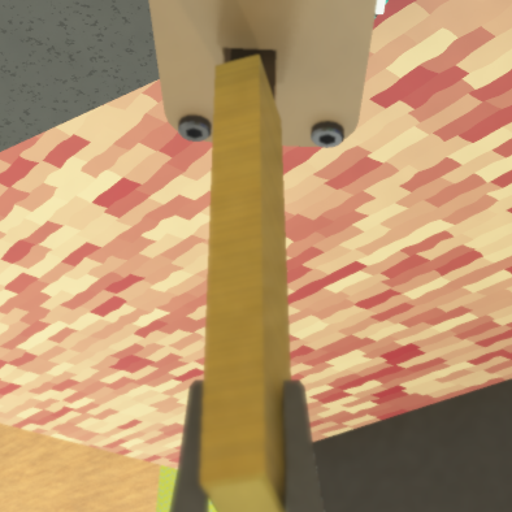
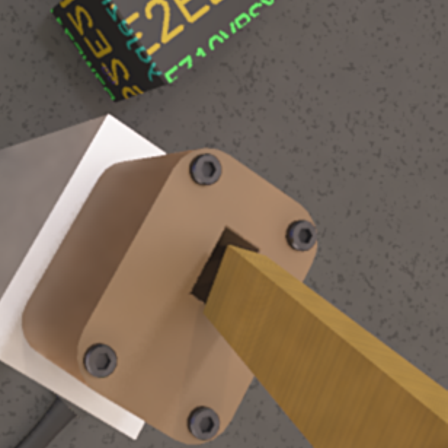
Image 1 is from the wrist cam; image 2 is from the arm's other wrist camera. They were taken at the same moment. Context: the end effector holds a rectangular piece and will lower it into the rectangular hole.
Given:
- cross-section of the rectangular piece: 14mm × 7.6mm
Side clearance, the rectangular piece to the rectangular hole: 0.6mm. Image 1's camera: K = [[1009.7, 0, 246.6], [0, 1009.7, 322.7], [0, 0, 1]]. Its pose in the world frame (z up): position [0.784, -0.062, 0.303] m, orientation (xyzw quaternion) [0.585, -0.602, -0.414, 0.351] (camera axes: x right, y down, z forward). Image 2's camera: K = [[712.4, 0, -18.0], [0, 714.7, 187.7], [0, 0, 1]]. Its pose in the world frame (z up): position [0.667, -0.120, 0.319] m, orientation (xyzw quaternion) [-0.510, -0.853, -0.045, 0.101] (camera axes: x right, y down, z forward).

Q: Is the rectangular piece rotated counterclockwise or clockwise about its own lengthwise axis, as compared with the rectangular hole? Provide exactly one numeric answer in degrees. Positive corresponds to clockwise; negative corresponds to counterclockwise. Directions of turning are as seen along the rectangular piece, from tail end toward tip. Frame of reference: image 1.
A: -17

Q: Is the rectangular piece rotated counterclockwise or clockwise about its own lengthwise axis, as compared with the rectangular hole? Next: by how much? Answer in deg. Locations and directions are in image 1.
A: Counterclockwise, 17 degrees

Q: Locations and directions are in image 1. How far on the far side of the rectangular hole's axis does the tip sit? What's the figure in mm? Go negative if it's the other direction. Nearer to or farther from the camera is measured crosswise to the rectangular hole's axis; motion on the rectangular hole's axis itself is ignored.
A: -2

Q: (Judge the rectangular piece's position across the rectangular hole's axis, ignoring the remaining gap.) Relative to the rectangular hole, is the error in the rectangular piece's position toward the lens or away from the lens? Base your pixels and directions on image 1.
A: Toward the lens

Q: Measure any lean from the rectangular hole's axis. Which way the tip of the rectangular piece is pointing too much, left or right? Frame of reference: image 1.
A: It points too much to the left.

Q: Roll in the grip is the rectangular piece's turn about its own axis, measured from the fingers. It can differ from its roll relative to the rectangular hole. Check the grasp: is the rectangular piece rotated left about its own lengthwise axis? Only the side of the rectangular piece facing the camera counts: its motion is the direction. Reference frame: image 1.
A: Yes

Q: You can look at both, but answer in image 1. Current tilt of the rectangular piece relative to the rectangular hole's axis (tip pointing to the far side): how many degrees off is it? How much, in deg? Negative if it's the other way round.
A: +18

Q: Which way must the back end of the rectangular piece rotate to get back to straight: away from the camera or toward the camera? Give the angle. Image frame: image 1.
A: Away from the camera, 18°

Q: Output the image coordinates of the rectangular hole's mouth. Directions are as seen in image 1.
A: [250, 78]

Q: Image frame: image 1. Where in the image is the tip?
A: [249, 92]

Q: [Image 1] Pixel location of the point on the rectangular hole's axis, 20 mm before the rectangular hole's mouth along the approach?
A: [242, 176]

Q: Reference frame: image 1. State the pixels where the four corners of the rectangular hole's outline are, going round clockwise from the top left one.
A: [223, 48], [275, 50], [274, 106], [226, 103]

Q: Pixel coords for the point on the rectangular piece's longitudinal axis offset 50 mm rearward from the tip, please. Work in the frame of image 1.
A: [249, 307]

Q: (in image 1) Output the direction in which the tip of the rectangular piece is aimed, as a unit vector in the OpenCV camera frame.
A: [0.00, -0.74, 0.67]

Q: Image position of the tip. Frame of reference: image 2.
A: [233, 283]

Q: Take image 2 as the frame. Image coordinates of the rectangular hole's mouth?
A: [225, 271]

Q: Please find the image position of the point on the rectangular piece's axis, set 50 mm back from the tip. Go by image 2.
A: [375, 419]

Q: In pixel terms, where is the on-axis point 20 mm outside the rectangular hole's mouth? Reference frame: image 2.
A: [290, 281]

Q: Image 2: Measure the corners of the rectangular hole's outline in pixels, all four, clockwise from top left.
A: [226, 226], [260, 249], [225, 315], [190, 293]

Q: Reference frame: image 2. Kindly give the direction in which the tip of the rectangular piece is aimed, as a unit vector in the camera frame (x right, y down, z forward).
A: [0.00, -0.20, 0.98]

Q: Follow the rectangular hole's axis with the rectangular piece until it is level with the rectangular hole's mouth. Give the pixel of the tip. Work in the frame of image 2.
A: [219, 281]

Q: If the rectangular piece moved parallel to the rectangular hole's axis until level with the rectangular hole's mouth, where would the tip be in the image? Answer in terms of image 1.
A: [250, 69]

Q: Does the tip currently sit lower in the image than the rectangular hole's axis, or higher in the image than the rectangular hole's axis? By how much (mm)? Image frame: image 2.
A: Lower, 2 mm

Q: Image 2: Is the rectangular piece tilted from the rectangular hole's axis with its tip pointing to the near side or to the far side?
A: Far side

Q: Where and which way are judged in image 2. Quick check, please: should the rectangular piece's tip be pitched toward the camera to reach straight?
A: Yes
